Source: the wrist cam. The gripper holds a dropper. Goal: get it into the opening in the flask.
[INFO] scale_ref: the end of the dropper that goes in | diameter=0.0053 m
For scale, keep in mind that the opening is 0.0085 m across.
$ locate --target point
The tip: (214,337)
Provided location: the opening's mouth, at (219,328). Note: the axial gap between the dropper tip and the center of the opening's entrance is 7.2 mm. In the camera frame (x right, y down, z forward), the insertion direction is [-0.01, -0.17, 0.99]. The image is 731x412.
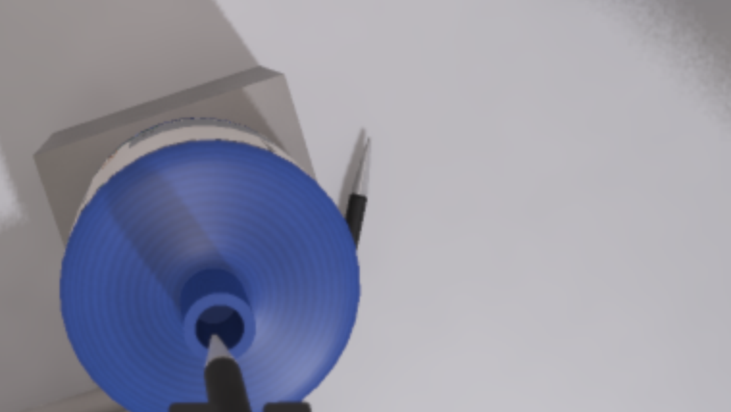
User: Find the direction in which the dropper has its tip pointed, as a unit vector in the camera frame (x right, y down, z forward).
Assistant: [-0.01, -0.17, 0.99]
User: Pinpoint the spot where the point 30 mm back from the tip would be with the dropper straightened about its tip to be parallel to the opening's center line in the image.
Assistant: (228,404)
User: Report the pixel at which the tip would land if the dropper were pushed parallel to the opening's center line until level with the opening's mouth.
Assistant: (212,324)
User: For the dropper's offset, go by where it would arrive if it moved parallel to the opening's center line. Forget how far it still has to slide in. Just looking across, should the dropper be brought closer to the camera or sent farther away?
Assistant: farther away
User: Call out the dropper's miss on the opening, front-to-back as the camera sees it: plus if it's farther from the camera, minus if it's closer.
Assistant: -0.9 mm
